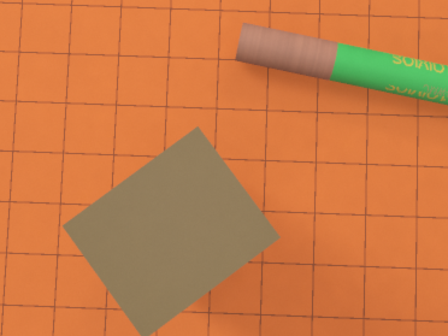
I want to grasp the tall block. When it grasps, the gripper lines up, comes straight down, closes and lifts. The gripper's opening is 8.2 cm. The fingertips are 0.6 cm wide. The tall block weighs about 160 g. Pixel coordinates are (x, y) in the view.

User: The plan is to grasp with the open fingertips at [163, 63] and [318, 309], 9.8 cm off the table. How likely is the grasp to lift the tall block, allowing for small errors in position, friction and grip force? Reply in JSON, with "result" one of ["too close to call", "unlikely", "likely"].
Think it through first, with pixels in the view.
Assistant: Way in: clear.
The fingers overlap it by 2.3 cm from their tips.
Width at the pads: 3.4 cm
Once gripped, the pads press on it head-on.
Weight: about 160 g
Center of mass: [182, 227], 2.1 cm horizontally from the middle of where it's gripped
The pads can hold that.
Answer: {"result": "likely"}
